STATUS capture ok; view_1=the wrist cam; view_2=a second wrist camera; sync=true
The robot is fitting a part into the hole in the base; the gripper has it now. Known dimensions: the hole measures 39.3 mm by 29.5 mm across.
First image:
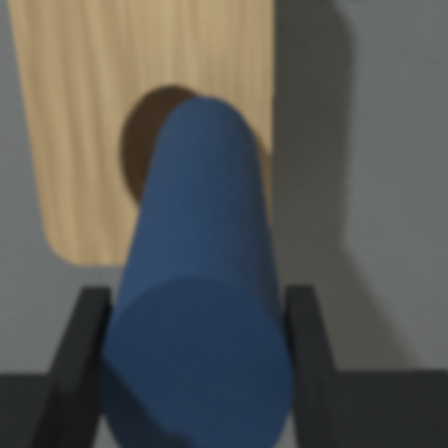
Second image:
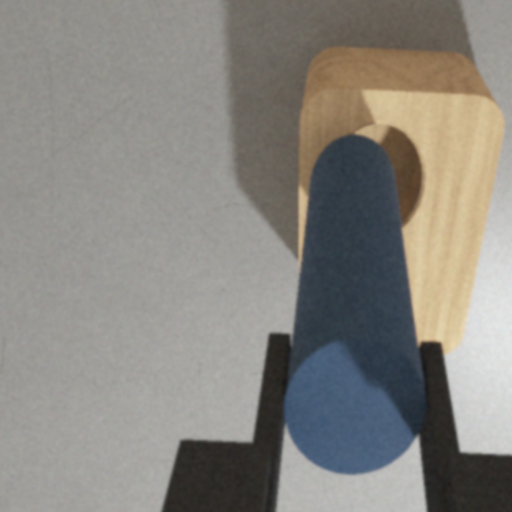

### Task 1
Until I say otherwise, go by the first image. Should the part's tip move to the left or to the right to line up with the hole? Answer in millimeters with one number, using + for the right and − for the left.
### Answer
-8.0
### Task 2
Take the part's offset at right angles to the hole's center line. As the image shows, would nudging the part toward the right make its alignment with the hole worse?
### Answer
Yes
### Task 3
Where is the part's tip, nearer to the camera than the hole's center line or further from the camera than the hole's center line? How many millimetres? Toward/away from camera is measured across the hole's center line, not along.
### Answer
nearer, 1.4 mm
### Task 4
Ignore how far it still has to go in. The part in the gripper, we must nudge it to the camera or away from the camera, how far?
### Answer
Away from the camera, 1.4 mm.
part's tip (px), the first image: (207,167)
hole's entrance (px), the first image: (176,162)
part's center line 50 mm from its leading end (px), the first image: (203,249)
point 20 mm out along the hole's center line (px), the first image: (172,189)
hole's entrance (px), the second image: (377,183)
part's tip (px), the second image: (352,190)
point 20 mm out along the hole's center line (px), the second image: (379,212)
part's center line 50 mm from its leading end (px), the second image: (353,276)
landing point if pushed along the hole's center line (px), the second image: (352,183)
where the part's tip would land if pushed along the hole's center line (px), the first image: (207,161)
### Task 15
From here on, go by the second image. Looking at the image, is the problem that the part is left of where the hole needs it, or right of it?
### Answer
It's left of it.
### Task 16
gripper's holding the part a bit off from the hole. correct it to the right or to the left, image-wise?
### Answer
to the right
